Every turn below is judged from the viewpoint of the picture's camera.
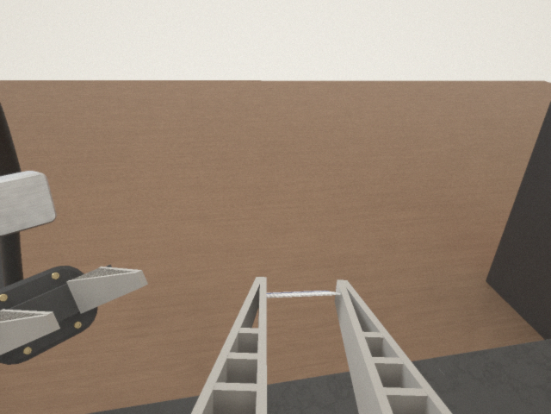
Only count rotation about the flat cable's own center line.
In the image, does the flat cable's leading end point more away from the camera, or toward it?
Away

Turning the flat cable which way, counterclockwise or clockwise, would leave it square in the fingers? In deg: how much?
4.4° clockwise

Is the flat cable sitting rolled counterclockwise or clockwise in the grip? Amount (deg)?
4.4° counterclockwise
